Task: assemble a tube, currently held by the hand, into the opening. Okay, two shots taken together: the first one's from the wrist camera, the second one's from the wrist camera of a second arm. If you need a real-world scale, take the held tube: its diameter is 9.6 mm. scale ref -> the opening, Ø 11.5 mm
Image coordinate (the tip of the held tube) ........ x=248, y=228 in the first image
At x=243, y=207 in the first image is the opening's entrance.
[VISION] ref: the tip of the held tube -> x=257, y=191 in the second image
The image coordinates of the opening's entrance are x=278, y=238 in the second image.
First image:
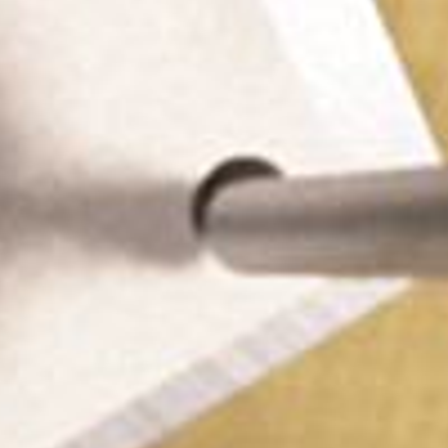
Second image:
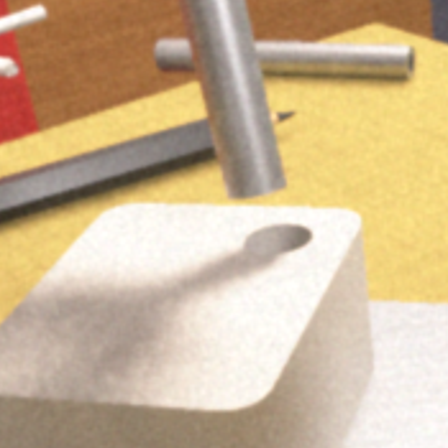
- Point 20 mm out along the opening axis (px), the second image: x=261, y=119
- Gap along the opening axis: 0.92 cm
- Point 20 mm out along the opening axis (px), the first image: x=316, y=256
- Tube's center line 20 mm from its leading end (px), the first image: x=345, y=225
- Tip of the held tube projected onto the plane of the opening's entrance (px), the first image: x=217, y=207

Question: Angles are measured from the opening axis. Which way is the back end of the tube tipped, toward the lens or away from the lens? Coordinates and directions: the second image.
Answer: Away from the lens
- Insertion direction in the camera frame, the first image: [-0.29, -0.23, 0.93]
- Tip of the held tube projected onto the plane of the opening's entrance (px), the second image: x=265, y=245

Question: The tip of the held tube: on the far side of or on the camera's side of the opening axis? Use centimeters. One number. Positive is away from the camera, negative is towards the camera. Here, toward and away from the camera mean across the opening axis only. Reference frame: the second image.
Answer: -0.17

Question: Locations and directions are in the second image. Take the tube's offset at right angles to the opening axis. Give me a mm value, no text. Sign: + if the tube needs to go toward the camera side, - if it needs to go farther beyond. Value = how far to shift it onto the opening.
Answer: -1.7
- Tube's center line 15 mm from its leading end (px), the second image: x=234, y=94

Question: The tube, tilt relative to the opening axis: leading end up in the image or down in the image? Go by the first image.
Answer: Down
